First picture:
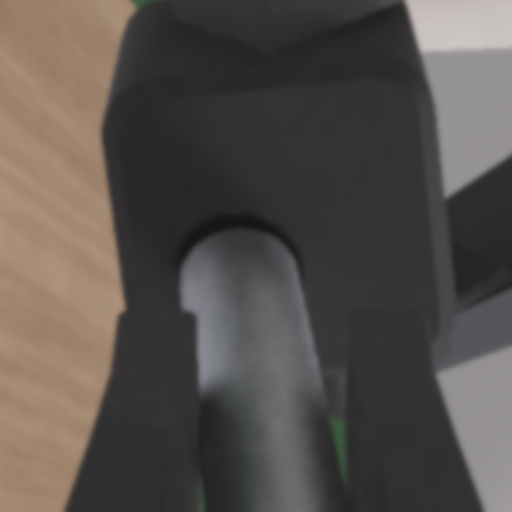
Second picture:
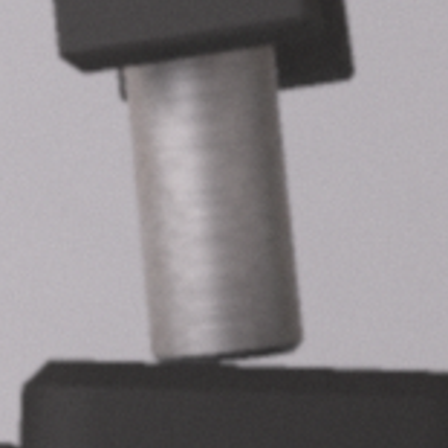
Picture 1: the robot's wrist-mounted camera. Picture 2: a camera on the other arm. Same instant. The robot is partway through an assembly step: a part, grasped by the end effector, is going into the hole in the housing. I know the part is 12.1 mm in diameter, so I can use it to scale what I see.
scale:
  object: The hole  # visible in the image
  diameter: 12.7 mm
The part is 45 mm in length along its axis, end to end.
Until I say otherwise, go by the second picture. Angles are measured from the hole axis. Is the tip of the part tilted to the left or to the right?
The tip is tilted to the right.
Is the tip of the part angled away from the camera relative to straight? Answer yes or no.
yes
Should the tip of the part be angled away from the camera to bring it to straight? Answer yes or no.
no
